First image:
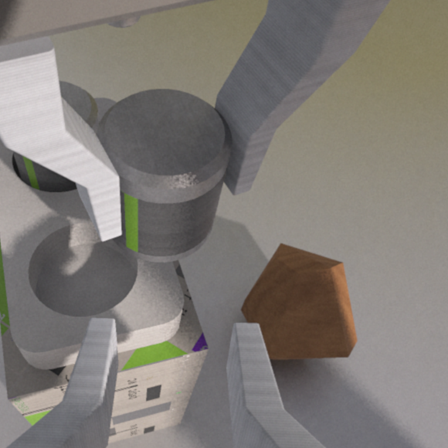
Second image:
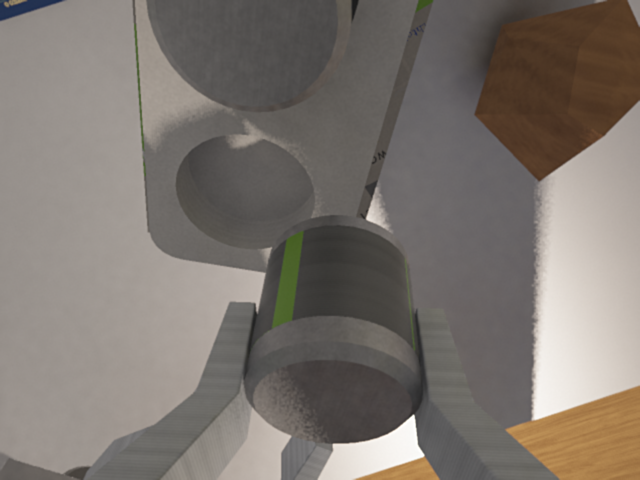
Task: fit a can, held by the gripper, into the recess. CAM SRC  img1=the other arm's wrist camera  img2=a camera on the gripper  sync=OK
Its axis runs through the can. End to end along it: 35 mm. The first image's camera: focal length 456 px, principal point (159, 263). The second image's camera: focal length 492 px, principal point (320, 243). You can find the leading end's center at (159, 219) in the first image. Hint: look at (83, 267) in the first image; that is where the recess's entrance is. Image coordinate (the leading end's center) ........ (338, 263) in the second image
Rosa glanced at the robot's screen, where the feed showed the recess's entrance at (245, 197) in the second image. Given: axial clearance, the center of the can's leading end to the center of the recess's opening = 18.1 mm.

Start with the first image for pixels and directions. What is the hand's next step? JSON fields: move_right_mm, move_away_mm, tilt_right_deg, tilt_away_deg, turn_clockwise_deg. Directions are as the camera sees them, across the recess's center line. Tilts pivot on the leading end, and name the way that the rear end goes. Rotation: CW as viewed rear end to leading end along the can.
{"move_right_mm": -23.7, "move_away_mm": -3.8, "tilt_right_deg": 0, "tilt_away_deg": 1, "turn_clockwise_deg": 0}
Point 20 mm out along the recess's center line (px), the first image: (76, 230)
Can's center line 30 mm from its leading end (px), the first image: (164, 145)
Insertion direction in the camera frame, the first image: [-0.04, 0.52, 0.86]
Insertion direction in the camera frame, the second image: [0.05, -0.65, 0.76]
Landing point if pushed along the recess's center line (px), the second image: (339, 214)
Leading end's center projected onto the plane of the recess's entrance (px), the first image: (156, 253)
